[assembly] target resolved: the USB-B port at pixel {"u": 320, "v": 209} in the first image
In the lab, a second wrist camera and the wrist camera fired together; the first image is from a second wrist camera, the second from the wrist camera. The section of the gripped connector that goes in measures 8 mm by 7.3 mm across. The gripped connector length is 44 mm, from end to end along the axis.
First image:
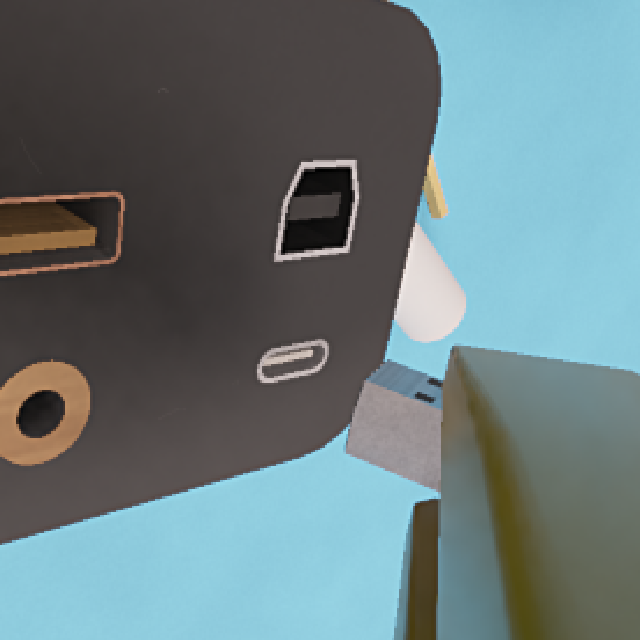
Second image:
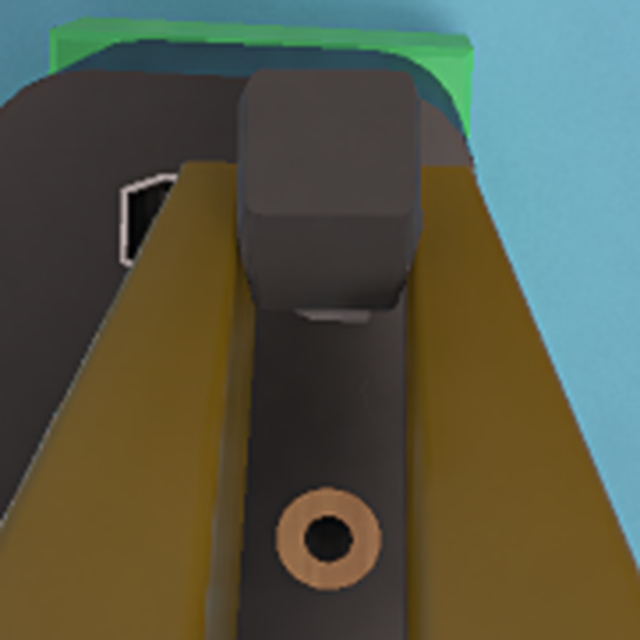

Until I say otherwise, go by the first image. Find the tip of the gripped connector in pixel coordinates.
(366, 402)
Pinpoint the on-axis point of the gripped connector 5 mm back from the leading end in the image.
(414, 421)
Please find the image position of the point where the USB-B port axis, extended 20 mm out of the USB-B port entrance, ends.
(479, 288)
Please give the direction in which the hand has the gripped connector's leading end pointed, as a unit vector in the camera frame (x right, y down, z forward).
[-0.89, -0.39, 0.25]
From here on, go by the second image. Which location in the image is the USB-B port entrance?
(170, 227)
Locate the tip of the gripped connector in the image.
(324, 273)
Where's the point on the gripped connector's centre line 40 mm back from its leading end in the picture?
(330, 159)
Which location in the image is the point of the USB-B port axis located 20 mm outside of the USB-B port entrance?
(135, 277)
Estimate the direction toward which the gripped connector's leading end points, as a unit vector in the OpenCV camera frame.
[-0.03, 0.27, 0.96]
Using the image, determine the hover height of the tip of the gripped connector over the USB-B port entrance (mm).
11.4 mm
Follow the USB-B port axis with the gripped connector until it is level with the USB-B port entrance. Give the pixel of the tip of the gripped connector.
(330, 245)
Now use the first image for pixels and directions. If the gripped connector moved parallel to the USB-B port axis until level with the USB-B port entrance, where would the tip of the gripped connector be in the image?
(288, 353)
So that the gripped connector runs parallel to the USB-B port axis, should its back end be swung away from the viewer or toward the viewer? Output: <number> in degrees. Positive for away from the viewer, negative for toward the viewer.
-21
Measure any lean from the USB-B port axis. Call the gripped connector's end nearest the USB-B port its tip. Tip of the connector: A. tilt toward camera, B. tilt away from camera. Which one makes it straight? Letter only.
B
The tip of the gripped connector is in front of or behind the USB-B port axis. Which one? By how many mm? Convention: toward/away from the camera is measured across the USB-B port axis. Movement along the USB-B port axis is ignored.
Behind, 5.8 mm
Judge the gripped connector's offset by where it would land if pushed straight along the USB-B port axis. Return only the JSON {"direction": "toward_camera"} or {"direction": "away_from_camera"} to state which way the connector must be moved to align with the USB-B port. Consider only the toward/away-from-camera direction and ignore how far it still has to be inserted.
{"direction": "toward_camera"}
